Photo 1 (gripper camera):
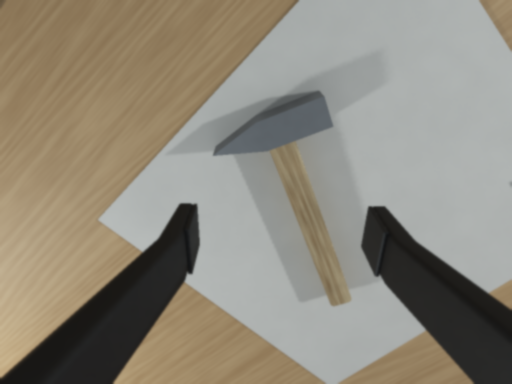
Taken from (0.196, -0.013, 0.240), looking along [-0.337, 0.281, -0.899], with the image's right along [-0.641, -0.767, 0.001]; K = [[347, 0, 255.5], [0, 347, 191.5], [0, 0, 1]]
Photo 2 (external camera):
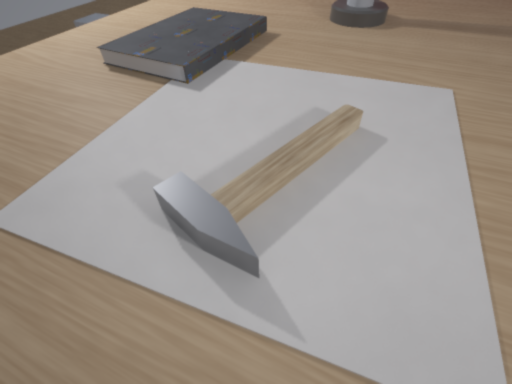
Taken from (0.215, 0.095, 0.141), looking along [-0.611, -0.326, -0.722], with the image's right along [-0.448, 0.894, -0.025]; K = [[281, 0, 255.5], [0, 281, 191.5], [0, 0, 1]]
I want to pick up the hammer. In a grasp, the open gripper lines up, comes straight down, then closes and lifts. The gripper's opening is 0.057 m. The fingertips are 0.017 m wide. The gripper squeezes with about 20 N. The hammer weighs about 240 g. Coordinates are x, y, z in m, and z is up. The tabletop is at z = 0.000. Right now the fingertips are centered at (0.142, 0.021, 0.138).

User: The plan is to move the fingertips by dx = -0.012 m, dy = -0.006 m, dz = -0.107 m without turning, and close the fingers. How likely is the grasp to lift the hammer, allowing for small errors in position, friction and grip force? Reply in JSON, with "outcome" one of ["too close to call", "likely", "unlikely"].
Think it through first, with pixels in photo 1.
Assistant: Open fingertips: (244, 142) and (335, 143)
Their height above the table: 0.031 m
Way in: clear.
Between the pads: nothing. They close 0.010 m short of it.
Answer: {"outcome": "unlikely"}
